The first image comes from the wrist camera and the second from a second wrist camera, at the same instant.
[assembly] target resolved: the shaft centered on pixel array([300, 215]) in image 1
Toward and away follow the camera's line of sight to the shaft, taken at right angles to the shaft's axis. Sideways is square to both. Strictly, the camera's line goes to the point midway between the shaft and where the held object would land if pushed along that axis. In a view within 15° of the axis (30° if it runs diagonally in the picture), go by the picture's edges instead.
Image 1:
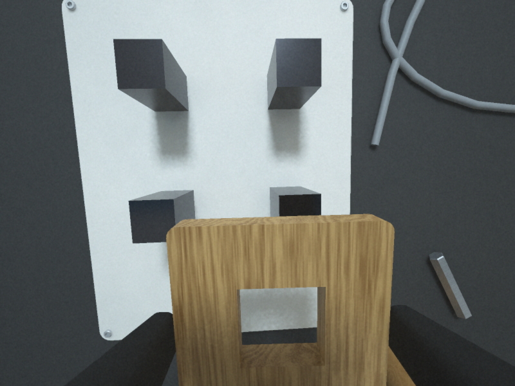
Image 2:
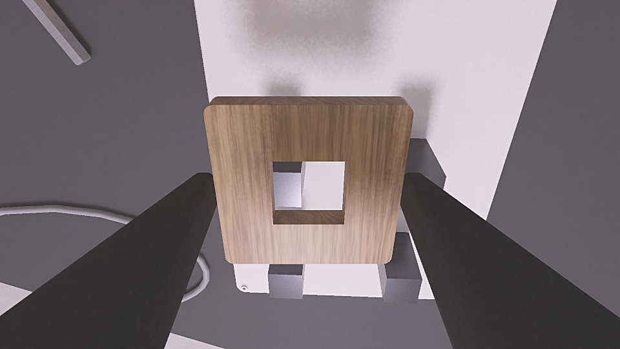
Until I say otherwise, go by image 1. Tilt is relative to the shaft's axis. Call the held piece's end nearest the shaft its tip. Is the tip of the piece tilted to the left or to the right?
The tip is tilted to the right.
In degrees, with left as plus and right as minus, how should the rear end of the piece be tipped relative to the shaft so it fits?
-3°
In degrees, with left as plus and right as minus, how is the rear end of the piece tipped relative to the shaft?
+3°
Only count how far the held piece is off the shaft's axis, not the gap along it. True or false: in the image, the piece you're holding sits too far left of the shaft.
True
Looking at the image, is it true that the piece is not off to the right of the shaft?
Yes
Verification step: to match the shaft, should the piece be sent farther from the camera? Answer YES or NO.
NO
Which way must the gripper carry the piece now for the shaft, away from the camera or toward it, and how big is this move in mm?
Toward the camera, 14.4 mm.
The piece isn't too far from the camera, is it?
Yes, it is.
